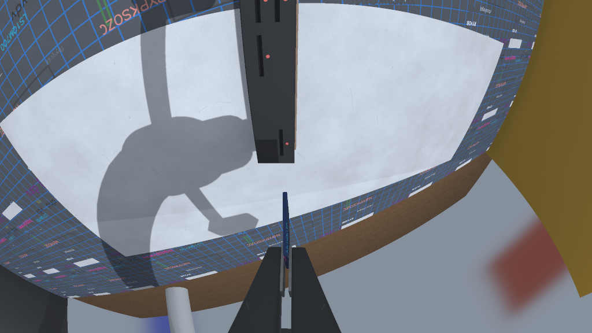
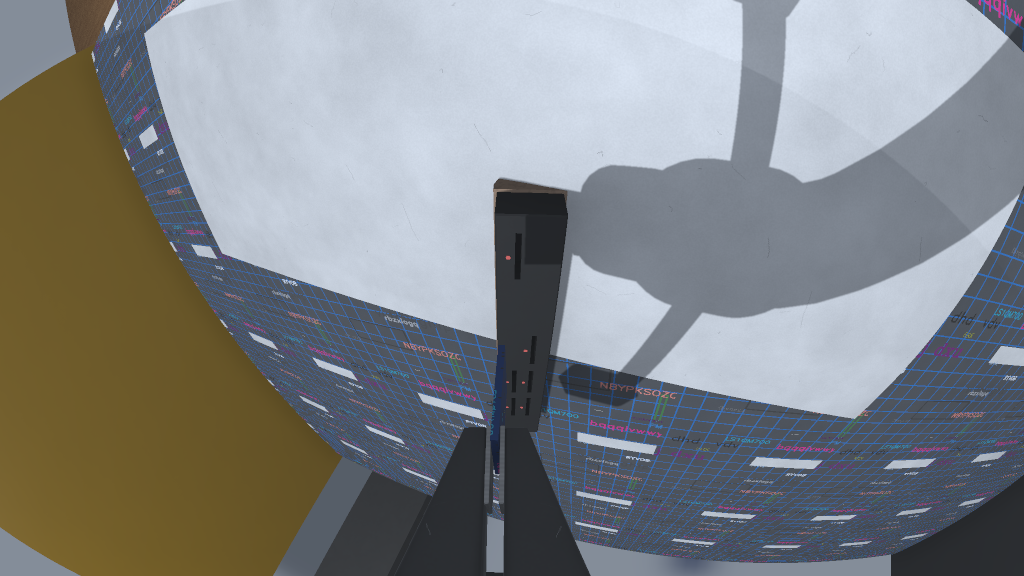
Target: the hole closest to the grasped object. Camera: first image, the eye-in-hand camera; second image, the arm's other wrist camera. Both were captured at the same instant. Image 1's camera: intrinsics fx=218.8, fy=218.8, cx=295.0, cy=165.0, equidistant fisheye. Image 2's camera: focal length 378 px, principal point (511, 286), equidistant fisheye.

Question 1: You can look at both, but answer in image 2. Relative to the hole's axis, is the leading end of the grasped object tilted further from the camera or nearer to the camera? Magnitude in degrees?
3° further
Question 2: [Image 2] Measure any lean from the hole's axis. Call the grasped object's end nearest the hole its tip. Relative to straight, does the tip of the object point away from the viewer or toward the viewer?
away
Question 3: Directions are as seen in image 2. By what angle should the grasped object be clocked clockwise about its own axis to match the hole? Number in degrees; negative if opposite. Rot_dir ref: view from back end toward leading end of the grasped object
2
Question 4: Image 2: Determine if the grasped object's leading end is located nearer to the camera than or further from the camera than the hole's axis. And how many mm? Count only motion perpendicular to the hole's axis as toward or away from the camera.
3.6 mm further
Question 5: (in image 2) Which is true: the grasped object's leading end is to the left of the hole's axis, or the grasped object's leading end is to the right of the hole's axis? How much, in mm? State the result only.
4.6 mm left
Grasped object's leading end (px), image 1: (286, 204)
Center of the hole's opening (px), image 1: (281, 143)
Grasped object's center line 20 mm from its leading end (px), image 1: (286, 239)
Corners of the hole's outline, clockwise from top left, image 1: (278, 129), (282, 129), (283, 155), (280, 155)
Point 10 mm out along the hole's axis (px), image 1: (280, 153)
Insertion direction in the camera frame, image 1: [-0.01, -0.73, 0.69]
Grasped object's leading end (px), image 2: (502, 368)
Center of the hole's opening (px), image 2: (518, 257)
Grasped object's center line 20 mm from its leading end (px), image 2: (499, 422)
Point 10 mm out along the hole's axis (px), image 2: (518, 273)
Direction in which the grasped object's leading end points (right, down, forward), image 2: [0.04, -0.64, 0.77]
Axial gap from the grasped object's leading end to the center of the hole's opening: 53.0 mm
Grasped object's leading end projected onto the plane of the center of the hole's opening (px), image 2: (507, 263)
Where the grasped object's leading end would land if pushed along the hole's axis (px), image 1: (287, 139)
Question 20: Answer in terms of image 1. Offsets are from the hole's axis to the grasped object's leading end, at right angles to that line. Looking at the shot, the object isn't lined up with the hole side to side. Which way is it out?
Right
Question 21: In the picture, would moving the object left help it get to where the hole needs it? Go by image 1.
Yes
